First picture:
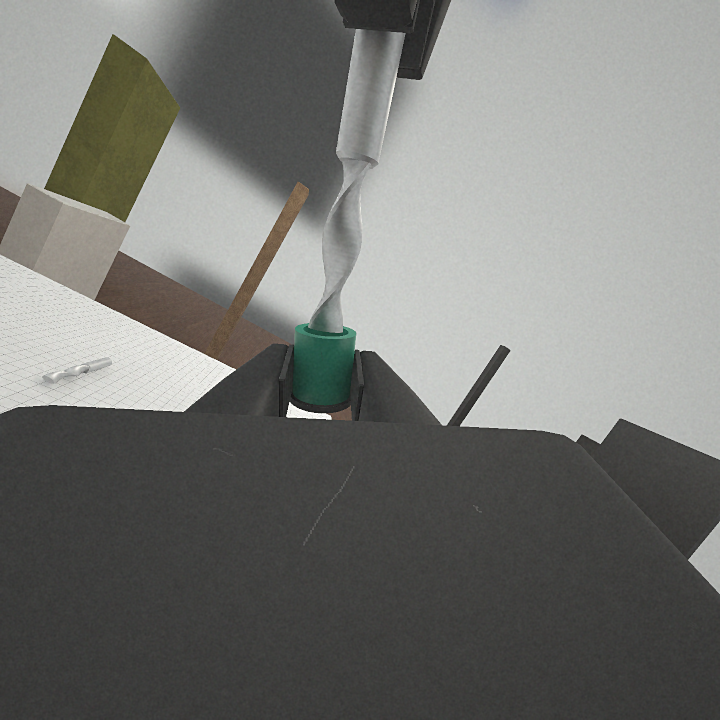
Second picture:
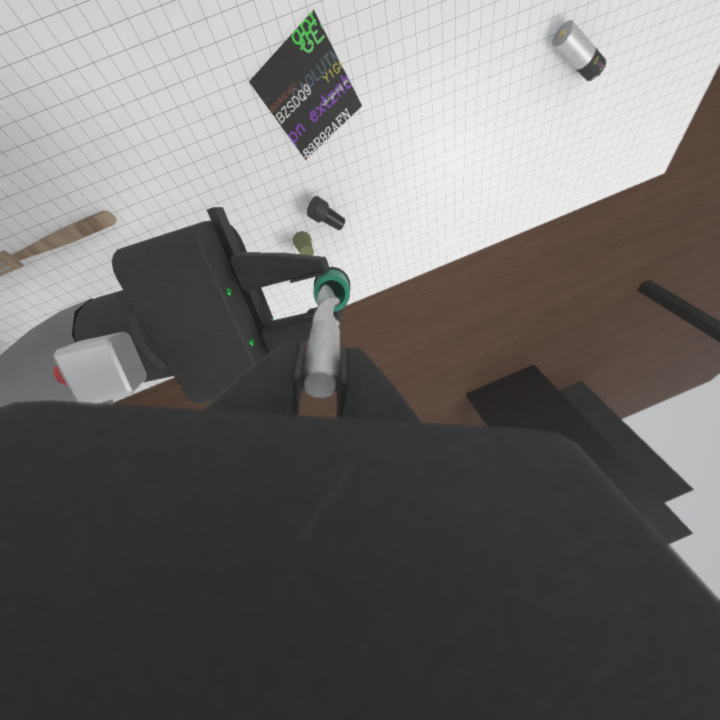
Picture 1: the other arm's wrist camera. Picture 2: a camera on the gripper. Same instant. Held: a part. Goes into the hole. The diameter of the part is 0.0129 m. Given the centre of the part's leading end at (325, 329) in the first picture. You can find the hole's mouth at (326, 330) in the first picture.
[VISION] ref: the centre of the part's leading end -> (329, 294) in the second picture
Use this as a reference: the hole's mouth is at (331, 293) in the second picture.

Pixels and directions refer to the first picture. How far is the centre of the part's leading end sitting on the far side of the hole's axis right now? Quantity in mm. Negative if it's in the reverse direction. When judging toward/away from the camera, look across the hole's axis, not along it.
-2

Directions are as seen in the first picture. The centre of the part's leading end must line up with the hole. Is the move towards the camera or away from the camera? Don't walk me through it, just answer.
Away

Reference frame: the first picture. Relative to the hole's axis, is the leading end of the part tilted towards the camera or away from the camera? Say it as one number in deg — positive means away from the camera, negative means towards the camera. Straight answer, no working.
3

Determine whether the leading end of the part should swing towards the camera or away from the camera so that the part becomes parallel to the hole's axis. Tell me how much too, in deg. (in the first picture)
Towards, 3 degrees

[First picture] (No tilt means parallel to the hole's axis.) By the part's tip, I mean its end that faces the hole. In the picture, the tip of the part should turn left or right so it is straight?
right

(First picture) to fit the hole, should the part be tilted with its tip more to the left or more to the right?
right
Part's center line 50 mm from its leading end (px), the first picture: (354, 172)
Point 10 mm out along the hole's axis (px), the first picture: (328, 302)
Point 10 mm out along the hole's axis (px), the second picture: (331, 297)
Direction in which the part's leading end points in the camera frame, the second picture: [-0.06, -0.50, 0.86]
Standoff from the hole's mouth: 1 mm
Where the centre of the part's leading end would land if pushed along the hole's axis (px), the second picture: (329, 294)
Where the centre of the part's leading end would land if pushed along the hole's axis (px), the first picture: (325, 331)
